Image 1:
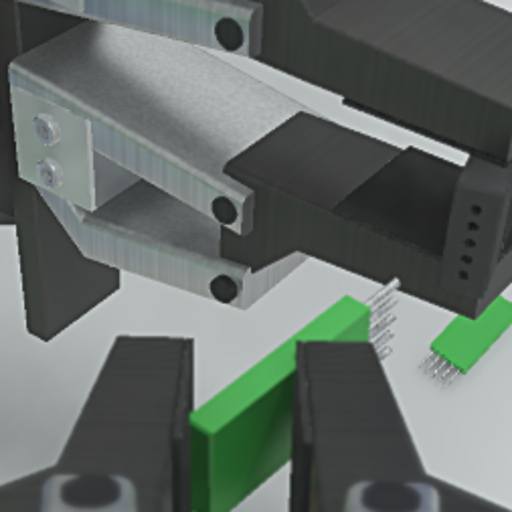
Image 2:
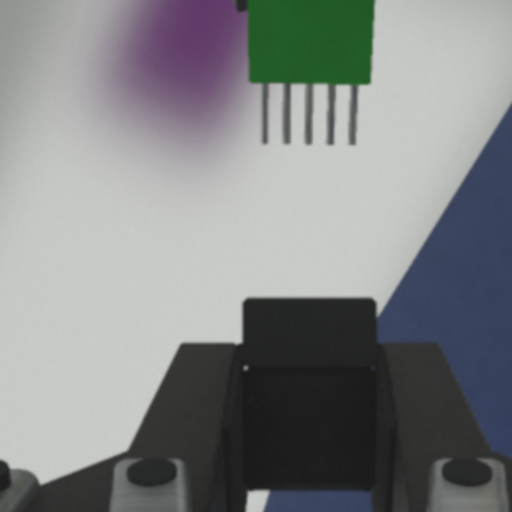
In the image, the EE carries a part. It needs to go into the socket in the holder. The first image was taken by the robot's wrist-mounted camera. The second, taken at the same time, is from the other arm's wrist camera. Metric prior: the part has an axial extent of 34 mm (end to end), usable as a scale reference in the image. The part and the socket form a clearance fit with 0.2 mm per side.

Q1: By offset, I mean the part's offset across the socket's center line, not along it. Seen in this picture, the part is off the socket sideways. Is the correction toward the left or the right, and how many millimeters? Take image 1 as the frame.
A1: Toward the right, 4.9 mm
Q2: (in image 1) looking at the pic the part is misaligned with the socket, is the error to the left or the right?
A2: to the left
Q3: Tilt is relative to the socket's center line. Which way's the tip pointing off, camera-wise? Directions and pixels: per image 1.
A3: Toward the camera.
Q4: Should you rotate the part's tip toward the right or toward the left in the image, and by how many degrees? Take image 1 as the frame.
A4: Toward the left, 19.3°
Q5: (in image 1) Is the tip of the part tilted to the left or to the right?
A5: The tip is tilted to the right.
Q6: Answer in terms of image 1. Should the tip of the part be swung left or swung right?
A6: It should be swung left.
